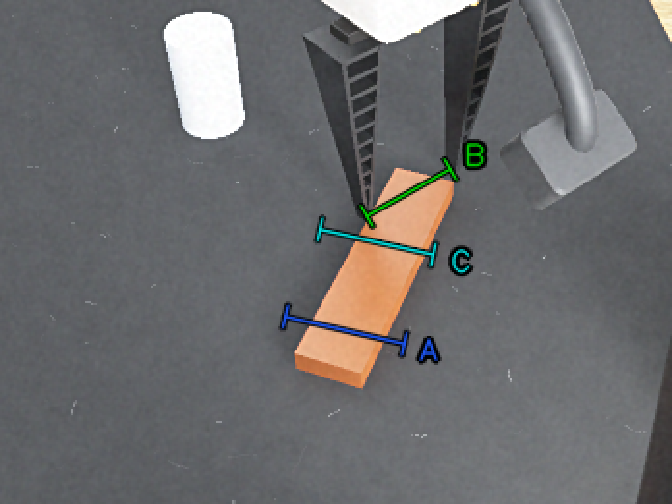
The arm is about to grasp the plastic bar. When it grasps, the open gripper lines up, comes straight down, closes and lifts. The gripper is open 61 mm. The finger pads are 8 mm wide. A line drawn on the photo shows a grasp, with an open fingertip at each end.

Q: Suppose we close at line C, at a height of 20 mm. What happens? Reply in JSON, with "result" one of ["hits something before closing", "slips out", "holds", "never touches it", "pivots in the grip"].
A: {"result": "never touches it"}
